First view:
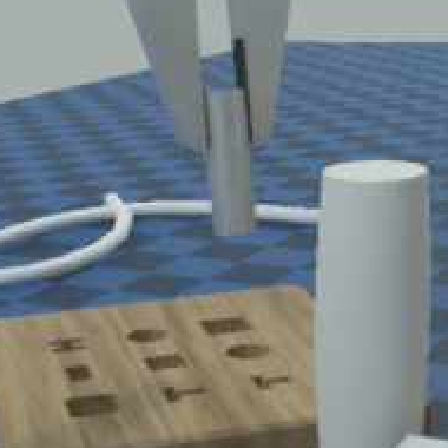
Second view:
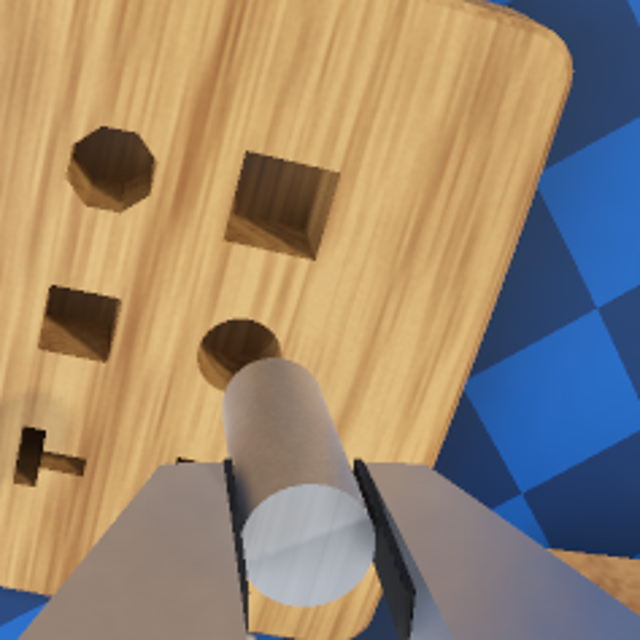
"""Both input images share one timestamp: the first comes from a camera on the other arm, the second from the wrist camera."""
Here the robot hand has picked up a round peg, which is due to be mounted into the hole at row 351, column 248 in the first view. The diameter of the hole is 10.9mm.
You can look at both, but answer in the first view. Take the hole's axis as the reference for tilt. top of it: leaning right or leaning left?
left
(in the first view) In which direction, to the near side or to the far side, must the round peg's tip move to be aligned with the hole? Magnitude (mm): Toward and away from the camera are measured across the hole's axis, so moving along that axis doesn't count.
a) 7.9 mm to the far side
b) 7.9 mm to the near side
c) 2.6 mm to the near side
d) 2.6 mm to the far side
b
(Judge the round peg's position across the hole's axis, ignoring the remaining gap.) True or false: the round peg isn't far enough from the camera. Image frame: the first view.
False
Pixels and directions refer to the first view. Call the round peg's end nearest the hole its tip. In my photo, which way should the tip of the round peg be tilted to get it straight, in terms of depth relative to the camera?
Away from the camera
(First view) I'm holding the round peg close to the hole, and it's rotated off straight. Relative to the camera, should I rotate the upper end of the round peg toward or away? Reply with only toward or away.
toward
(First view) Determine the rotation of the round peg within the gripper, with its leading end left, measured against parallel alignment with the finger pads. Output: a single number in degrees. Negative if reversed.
0
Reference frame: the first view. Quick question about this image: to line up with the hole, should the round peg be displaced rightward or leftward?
It should be displaced rightward.
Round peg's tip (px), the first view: (236, 232)
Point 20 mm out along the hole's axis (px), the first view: (245, 272)
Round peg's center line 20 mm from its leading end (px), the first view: (227, 147)
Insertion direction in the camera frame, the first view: [0.04, 0.91, 0.41]
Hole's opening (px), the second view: (239, 357)
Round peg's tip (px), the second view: (273, 406)
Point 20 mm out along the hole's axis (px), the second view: (247, 434)
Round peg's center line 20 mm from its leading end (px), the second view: (291, 481)
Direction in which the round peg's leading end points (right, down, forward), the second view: [0.01, -0.35, 0.94]
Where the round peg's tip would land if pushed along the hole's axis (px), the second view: (257, 300)
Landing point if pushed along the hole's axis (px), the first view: (239, 340)
